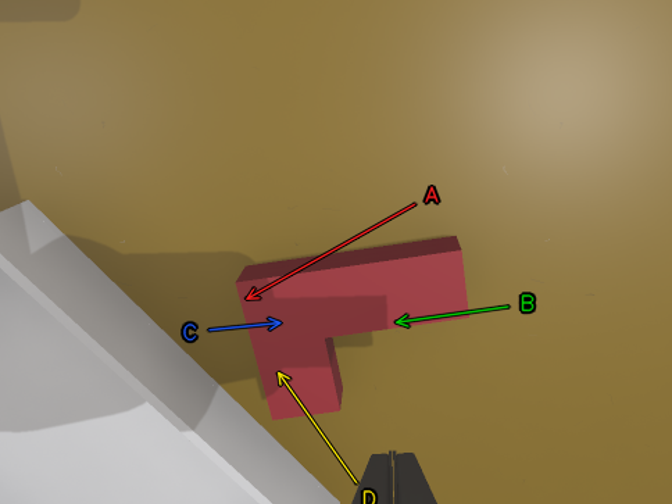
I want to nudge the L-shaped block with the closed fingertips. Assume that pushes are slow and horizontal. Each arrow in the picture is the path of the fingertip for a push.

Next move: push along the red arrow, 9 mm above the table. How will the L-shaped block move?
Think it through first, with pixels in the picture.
The push goes from (414, 204) to (247, 298).
In the picture, it goes mostly left.
The center of mass is at (339, 314).
The push's line passes above the center of mass.
Pushing left, above the center of mass, turns it counterclockwise.
Answer: It slides, and turns counterclockwise by about 10° (seen from above).
